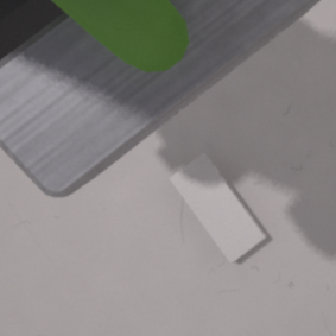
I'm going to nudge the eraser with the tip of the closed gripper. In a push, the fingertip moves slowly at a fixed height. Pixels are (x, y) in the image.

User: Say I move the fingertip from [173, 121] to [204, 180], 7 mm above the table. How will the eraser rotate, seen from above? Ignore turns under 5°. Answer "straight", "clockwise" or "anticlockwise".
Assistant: straight
